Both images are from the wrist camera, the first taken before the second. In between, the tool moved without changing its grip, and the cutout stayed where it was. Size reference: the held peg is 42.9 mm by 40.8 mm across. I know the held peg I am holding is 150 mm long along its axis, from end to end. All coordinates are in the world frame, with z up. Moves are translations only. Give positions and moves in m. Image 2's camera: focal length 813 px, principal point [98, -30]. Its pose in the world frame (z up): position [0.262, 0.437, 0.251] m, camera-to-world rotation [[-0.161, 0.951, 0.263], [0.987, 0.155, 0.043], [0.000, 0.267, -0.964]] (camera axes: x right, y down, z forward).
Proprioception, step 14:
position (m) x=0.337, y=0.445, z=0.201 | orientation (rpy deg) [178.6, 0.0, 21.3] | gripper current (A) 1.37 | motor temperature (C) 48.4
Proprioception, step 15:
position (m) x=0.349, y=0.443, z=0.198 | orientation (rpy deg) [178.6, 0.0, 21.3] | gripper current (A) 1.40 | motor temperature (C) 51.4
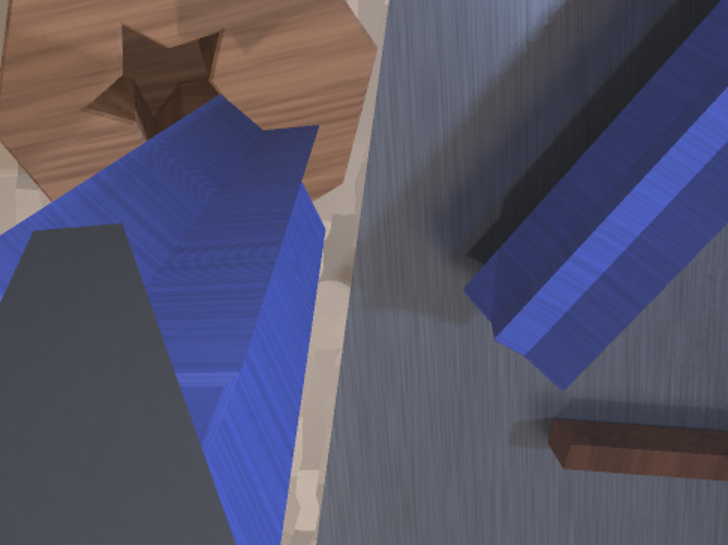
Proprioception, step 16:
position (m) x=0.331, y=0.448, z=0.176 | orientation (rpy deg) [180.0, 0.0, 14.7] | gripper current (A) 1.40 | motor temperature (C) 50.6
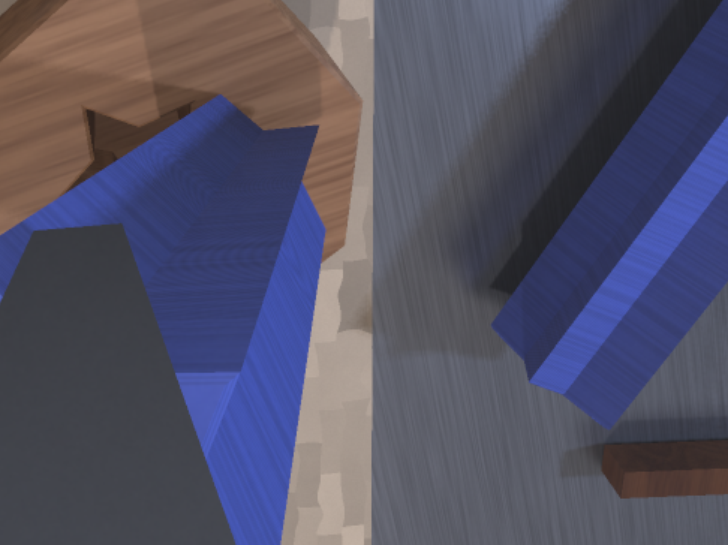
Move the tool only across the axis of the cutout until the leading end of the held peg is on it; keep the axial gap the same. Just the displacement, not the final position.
x=0.009, y=-0.028, z=0.000
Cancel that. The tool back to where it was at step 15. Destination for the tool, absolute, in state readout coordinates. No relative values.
x=0.349, y=0.443, z=0.198
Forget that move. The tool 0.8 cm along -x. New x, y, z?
x=0.323, y=0.448, z=0.176
